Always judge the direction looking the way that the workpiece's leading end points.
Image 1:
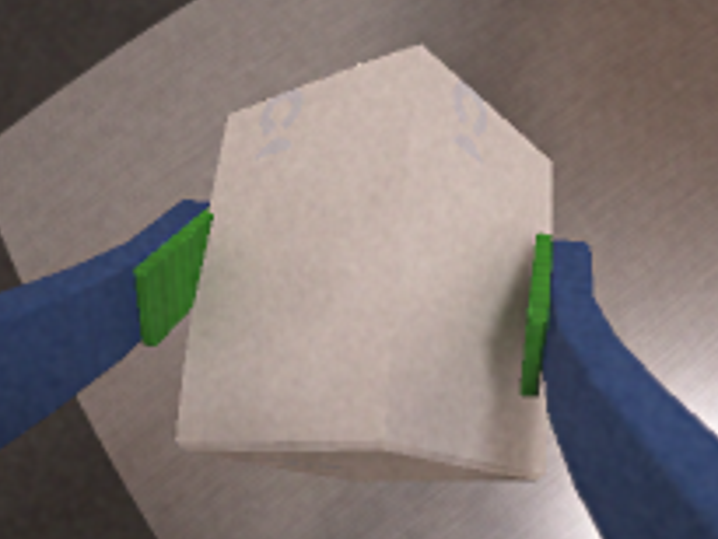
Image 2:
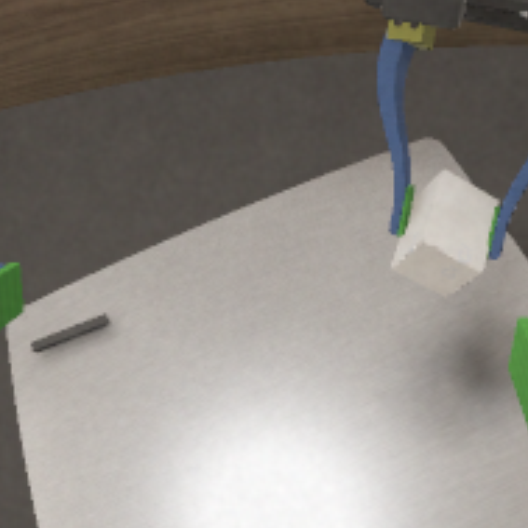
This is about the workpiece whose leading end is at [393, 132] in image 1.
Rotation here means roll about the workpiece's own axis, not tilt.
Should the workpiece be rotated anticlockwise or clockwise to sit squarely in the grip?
Clockwise
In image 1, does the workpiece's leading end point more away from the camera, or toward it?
Away
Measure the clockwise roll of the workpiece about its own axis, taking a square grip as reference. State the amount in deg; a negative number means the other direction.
-31
